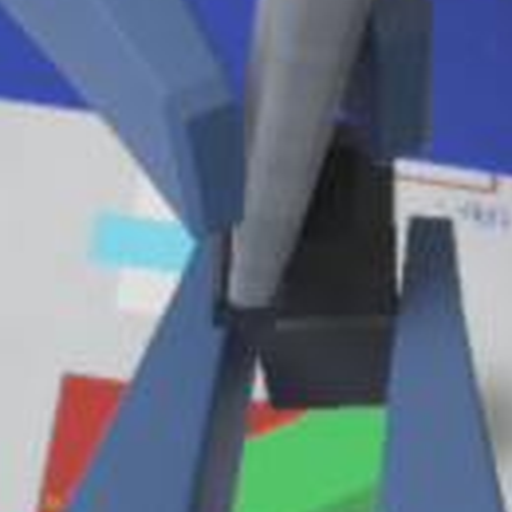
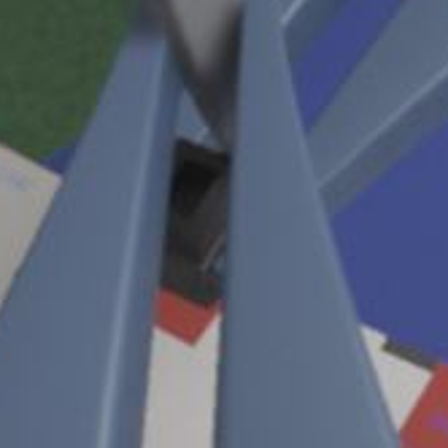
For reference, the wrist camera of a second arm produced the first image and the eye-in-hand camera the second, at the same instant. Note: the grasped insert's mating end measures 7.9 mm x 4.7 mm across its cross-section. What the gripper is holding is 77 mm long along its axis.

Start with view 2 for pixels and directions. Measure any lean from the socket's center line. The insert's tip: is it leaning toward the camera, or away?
toward
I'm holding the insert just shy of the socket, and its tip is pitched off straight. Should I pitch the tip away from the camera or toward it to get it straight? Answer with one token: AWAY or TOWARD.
AWAY
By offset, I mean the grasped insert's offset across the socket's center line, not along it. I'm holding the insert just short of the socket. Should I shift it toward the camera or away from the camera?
I should shift it toward the camera.
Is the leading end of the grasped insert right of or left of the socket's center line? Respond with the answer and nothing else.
right
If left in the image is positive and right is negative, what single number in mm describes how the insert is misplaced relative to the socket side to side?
-9.7 mm
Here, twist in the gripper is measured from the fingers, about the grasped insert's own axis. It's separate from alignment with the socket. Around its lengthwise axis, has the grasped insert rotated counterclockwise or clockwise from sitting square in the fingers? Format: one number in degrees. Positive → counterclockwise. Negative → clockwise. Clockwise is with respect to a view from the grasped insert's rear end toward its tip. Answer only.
-24
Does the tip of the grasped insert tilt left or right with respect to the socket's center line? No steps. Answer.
right
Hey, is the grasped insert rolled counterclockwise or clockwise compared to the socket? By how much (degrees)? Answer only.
counterclockwise, 1 deg
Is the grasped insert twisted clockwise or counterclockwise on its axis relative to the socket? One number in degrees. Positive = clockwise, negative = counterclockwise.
-1
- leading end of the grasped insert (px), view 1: [242, 285]
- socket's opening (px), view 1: [319, 193]
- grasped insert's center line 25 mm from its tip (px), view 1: [290, 68]
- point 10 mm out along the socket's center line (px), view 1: [312, 113]
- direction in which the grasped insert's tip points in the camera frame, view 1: [-0.27, 0.50, 0.82]
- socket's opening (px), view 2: [188, 188]
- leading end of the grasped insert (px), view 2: [251, 150]
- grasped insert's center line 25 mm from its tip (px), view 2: [208, 26]
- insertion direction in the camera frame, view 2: [-0.03, 0.63, 0.78]
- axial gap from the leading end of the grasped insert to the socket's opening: 1.3 mm
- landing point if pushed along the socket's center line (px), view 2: [252, 155]
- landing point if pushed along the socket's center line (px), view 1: [244, 294]
